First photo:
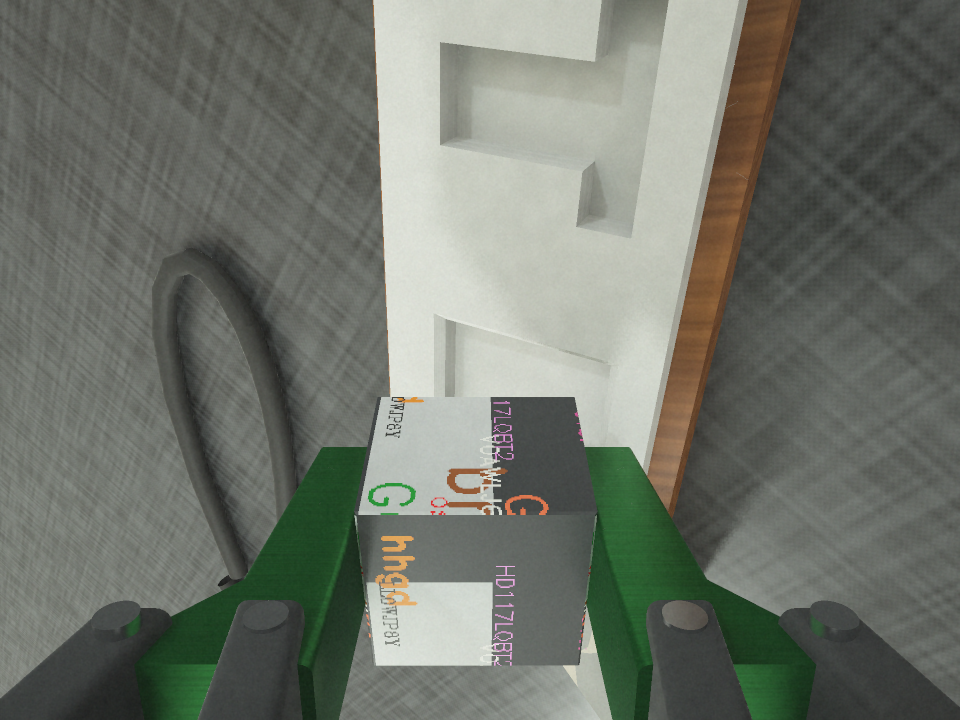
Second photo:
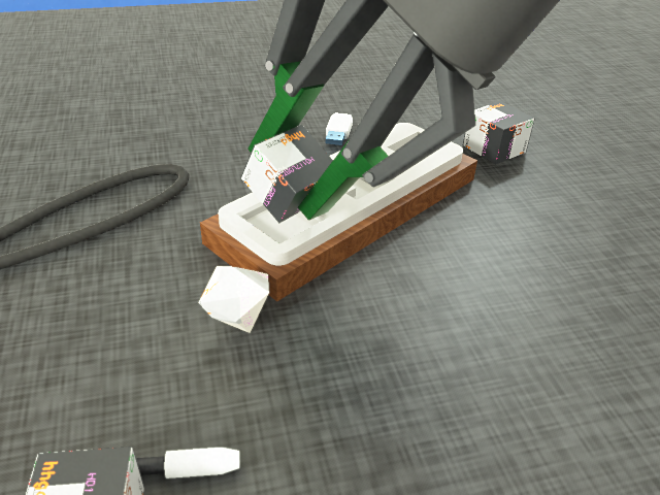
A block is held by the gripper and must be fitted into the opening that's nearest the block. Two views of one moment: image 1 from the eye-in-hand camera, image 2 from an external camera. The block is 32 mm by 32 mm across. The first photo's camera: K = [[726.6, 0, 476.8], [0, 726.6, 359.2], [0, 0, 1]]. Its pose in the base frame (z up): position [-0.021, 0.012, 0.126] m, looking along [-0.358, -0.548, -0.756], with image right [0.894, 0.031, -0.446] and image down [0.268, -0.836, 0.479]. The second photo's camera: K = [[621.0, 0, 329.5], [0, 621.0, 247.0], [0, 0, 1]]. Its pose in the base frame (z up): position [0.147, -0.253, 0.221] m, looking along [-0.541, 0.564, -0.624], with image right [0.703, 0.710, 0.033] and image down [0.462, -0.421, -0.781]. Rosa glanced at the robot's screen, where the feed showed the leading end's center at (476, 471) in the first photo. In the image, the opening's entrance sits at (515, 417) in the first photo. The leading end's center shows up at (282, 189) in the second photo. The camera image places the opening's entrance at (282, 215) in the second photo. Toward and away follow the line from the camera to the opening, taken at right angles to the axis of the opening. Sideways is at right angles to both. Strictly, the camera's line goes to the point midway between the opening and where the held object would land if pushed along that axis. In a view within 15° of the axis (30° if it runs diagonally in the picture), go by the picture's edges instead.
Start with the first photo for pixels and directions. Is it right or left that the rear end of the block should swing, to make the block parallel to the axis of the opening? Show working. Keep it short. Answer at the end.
Leading end at (476, 471)
20 mm back along its center line: (475, 558)
If it were straight, that would be at (417, 548)
The difference has a component of 51.8 px right
At about 6.61 px/mm, that's 51.8 / 6.61 = 7.8 mm
Its rear end leans asin(7.8 / 20) = 23° that way, so its leading end points left
Answer: Left
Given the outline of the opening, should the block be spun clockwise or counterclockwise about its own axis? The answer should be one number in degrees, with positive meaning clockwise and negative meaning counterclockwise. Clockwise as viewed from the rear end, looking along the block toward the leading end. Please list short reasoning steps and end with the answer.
Across its leading end, its midline runs from (384, 471) to (567, 471)
Matched to the opening, that would run from (384, 468) to (567, 473)
So it's rolled about 2° counterclockwise
Answer: 2
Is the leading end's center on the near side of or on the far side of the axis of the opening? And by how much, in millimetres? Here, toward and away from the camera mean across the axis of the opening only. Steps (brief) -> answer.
The first photo: leading end at (476, 471), opening at (515, 417)
The second photo: leading end at (282, 189), opening at (282, 215)
Let g be the gap along the axis, d the offset away from the first photo's camera, and s the offset to the right in the first photo
s ≈ 0.2 mm
In the first photo it looks 11.7 mm out along the axis: 0.67 g + 0.74 d = 11.7
In the second photo it looks 13.8 mm out along the axis: 0.81 g - 0.16 d - 0.56 s = 13.8
Solving: g = 17.2 mm, d = 0.2 mm
Answer: Far side, 0.2 mm
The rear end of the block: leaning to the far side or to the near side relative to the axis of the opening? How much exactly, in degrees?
Near side, 13°
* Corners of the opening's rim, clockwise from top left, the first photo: (441, 322), (607, 370), (586, 507), (440, 455)
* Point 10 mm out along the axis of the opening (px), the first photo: (493, 446)
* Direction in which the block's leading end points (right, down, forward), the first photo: [0.00, -0.53, 0.85]
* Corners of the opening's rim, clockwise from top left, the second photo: (240, 213), (285, 191), (325, 216), (280, 241)
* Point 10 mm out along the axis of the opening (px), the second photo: (282, 199)
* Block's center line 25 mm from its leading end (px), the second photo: (297, 159)
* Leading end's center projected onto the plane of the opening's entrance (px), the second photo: (282, 215)
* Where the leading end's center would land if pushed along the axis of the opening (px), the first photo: (516, 418)
